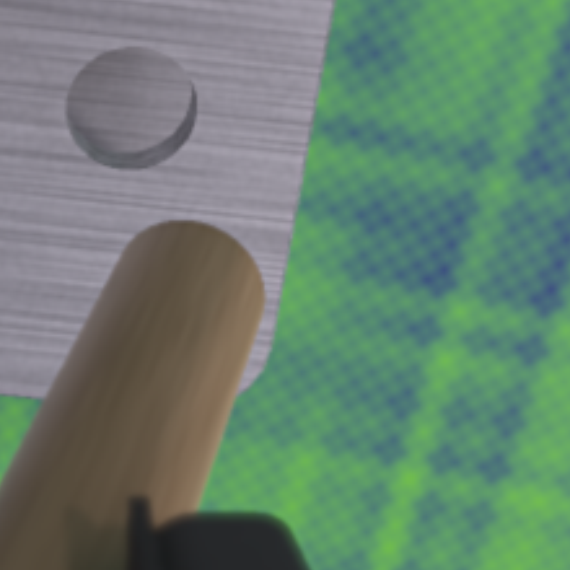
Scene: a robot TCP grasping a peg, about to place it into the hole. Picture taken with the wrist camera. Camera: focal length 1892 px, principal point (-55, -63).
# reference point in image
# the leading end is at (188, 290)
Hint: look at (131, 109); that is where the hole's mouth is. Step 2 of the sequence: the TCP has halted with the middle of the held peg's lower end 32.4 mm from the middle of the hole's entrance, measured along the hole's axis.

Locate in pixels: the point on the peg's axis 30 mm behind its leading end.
(80, 542)
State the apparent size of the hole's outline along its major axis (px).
132 px
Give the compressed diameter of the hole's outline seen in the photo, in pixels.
122 px
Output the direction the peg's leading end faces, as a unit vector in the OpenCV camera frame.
[0.30, -0.26, 0.92]
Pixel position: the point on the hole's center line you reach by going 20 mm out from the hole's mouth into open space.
(157, 211)
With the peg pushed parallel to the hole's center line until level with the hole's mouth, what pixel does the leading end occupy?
(140, 108)
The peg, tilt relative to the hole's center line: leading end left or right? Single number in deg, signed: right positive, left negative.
17
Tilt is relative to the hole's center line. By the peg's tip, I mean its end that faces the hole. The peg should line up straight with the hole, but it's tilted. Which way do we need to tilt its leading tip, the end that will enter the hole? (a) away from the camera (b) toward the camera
b
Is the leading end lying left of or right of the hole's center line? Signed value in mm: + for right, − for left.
0.7
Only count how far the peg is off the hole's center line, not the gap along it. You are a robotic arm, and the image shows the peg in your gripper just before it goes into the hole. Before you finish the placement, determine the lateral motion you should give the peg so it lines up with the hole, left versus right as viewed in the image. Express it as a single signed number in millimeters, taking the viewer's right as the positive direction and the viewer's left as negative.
-0.7 mm
